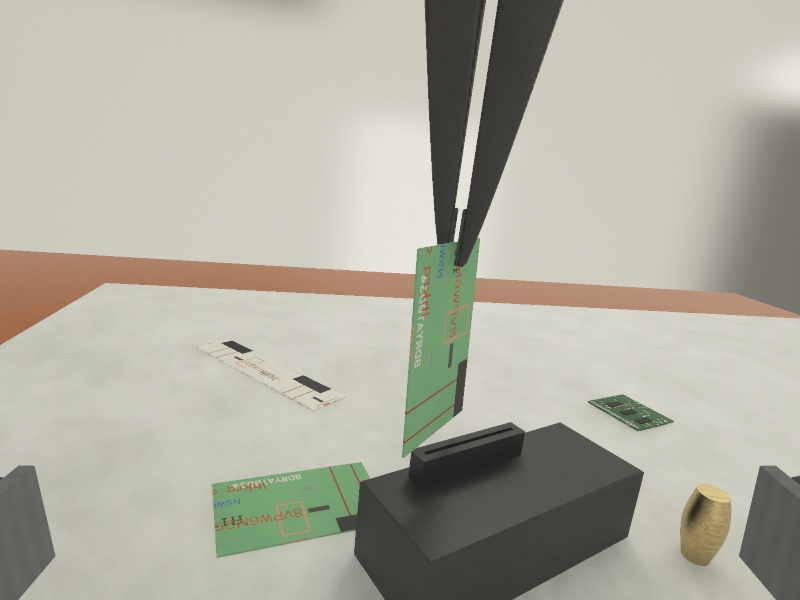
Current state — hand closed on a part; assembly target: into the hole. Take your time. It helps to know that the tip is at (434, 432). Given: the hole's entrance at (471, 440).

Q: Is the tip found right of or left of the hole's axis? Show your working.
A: Tip at (434, 432), hole at (471, 440)
Gap along the axis ≈ 10.3 mm
Pushed straight in, it lands at (432, 452)
Its miss has a component of 36.9 px left
Scale that way ≈ 2.16 px/mm
Offset = 36.9 / 2.16 = 17.1 mm
So: left
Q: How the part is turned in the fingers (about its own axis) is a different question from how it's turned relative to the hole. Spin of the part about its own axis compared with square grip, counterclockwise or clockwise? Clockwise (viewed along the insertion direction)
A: clockwise
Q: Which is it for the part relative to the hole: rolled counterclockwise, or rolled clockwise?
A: counterclockwise
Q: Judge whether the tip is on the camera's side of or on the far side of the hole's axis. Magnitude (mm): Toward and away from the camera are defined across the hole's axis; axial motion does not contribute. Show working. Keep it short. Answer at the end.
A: Tip at (434, 432), hole at (471, 440)
Gap along the axis ≈ 10.3 mm
Pushed straight in, it lands at (432, 452)
Its miss has a component of 18.6 px towards the camera
Scale that way ≈ 1.13 px/mm
Offset = 18.6 / 1.13 = 16.5 mm
So: camera's side, 16.5 mm
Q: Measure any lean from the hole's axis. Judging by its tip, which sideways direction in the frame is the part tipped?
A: Right
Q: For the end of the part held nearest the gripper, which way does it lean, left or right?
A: left
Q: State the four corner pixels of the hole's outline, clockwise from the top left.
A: (423, 452), (510, 427), (513, 429), (426, 454)
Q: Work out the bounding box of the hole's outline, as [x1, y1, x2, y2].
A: [423, 427, 513, 454]
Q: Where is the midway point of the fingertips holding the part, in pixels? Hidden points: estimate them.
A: (452, 264)
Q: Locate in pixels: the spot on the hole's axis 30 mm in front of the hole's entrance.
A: (479, 383)
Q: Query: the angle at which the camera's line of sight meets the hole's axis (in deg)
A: 60°
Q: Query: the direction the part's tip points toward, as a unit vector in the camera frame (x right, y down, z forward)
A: [-0.06, 0.97, 0.25]
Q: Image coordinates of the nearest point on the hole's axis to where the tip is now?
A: (474, 421)
